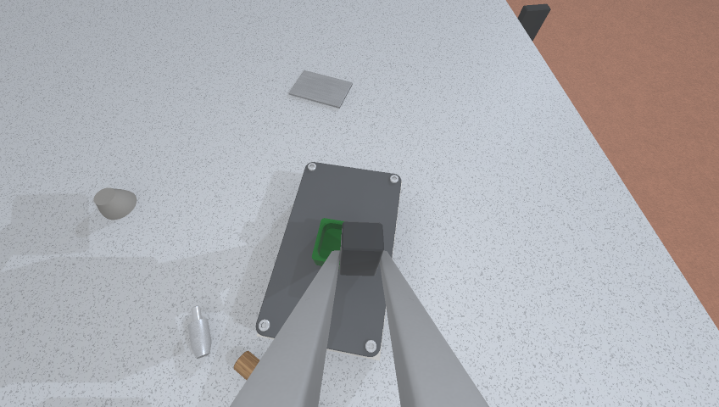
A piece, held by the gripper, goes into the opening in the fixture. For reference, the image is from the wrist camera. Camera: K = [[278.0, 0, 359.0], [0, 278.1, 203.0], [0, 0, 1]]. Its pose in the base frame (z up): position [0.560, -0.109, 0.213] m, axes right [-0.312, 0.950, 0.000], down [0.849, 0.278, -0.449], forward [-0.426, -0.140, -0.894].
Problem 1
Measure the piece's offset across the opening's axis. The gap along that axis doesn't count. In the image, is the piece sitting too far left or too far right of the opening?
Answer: Right
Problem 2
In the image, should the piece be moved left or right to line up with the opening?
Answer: Left
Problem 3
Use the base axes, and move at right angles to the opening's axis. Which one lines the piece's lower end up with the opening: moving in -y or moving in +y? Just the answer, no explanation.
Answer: -y
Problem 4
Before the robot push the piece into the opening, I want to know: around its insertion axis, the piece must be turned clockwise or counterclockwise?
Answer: Clockwise
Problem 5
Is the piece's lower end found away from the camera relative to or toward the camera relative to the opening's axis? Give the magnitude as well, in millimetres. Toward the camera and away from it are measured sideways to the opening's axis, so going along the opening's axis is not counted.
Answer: 15 mm toward
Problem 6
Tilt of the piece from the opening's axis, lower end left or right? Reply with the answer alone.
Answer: Left
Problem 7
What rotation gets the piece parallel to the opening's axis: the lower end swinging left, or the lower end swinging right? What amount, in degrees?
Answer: 6.2° right
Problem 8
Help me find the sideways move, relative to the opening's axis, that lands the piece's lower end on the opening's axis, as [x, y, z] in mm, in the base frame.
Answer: [-10.2, -13.5, 0.0]
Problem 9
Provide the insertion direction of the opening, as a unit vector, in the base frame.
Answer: [0.00, 0.00, -1.00]
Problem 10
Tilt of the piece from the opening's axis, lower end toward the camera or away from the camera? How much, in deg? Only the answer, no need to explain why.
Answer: 9.2° toward
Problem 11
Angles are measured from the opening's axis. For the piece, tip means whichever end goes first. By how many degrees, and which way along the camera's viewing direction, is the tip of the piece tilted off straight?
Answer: 9.2° toward the camera
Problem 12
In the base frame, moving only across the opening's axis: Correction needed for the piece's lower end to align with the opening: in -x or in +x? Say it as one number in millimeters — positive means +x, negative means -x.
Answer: -10
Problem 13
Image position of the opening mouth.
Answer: [341, 241]
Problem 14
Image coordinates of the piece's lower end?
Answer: [357, 262]
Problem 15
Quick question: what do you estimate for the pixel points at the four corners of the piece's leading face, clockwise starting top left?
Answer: [341, 250], [373, 251], [374, 275], [340, 274]
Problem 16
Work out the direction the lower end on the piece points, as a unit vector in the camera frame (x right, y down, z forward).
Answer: [-0.09, 0.59, 0.80]
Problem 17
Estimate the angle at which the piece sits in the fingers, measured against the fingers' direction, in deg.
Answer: 48.1
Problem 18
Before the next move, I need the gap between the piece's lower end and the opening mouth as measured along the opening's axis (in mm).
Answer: 4
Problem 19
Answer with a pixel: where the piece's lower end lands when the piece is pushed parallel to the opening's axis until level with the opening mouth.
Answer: [357, 264]
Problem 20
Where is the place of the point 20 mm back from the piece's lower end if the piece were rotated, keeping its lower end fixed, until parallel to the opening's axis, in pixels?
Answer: [357, 252]
